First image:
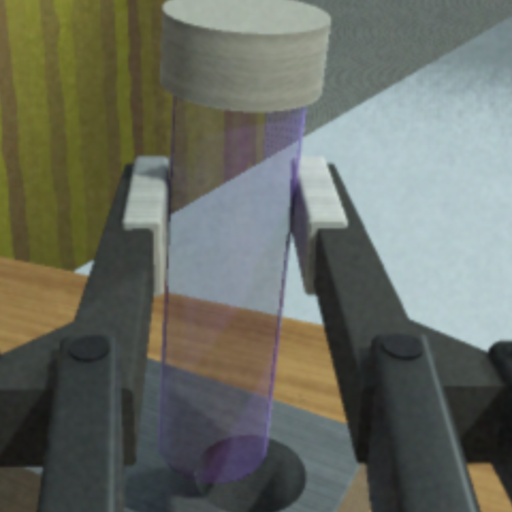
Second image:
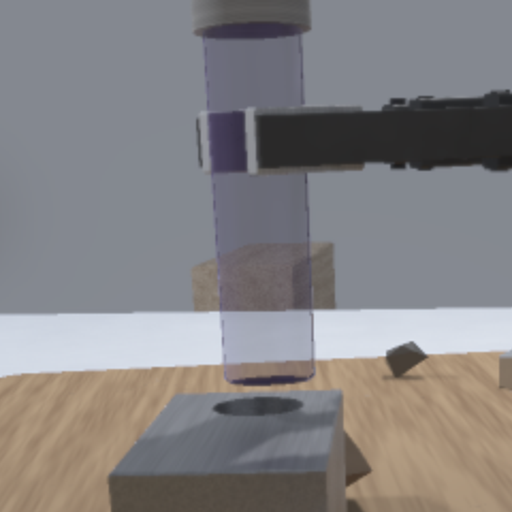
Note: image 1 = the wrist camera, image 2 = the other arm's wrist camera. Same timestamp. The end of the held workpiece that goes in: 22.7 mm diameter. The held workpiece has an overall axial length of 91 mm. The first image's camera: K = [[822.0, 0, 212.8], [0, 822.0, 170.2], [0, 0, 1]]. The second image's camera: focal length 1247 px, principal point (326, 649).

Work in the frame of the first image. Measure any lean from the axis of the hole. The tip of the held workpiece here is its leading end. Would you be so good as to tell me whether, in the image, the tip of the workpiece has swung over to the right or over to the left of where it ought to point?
It has swung 4° over to the left.
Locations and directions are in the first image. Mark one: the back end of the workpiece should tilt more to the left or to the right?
left
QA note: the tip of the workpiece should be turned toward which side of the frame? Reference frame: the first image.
Right
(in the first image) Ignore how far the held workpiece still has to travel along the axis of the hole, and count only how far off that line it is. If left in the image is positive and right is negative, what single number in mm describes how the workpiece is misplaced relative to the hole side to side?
+8.2 mm
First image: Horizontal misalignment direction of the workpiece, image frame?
left
